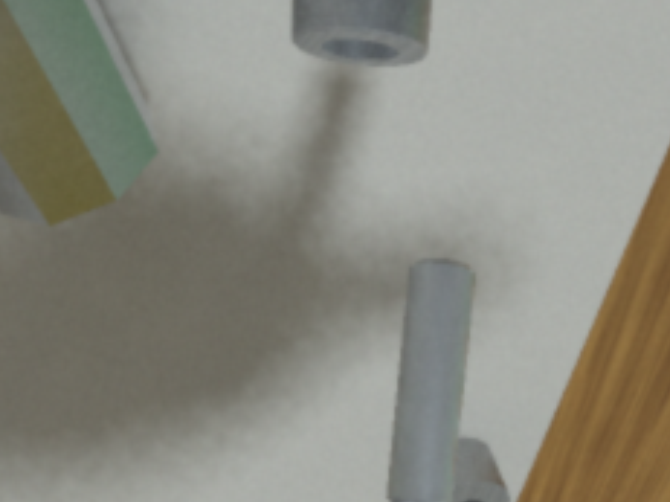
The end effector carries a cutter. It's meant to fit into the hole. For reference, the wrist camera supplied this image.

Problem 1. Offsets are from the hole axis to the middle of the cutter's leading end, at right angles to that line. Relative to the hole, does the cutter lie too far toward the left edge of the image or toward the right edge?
It lies too far toward the right edge.

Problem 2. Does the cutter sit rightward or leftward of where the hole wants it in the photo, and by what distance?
Rightward, 13 mm

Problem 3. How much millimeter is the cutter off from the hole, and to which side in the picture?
13 mm to the right

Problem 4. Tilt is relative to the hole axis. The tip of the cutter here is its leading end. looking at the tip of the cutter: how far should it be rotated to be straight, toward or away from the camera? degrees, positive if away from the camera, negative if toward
-12°

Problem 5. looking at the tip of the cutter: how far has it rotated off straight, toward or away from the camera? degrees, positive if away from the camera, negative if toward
+12°
